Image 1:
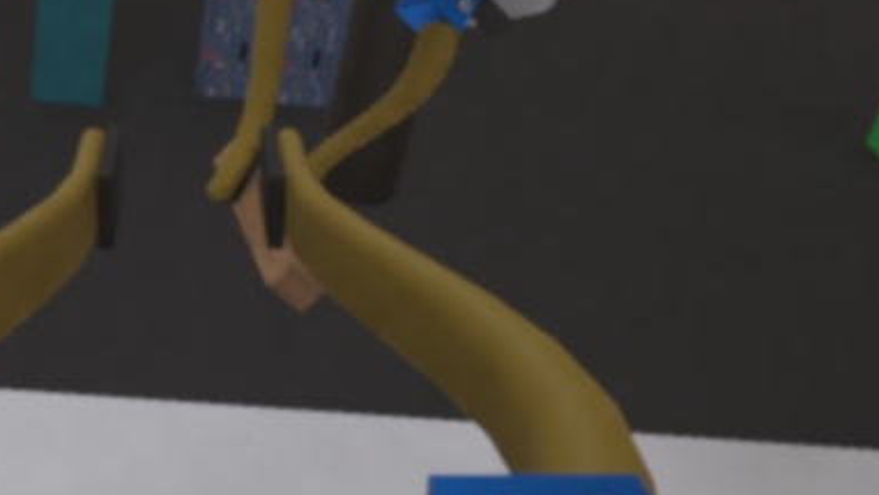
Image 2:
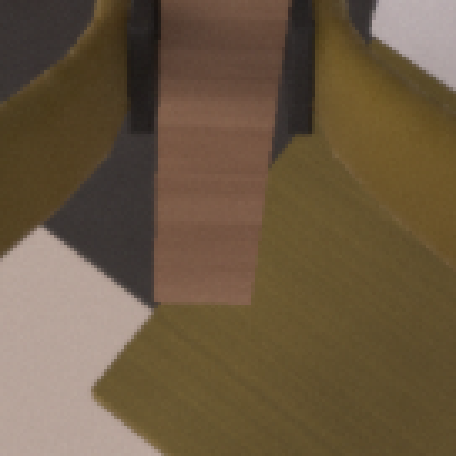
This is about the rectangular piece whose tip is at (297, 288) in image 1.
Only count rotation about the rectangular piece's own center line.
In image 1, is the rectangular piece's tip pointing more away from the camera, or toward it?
toward
